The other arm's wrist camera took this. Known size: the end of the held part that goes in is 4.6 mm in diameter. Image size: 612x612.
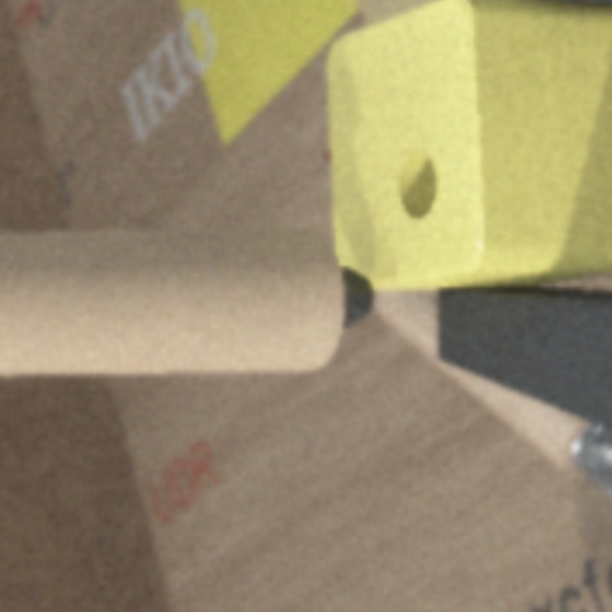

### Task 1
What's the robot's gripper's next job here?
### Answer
Shift the held part 8.3 mm up in the image and 5.3 mm towards the camera. Then guide it straight in.
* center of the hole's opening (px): (417, 184)
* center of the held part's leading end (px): (363, 296)
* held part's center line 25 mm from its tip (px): (53, 302)
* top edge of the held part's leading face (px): (363, 275)
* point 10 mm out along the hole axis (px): (298, 182)
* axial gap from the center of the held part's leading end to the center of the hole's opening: 1.4 mm
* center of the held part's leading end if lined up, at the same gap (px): (401, 184)
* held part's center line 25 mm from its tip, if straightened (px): (53, 300)
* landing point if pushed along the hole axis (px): (379, 296)
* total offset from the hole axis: 9.9 mm
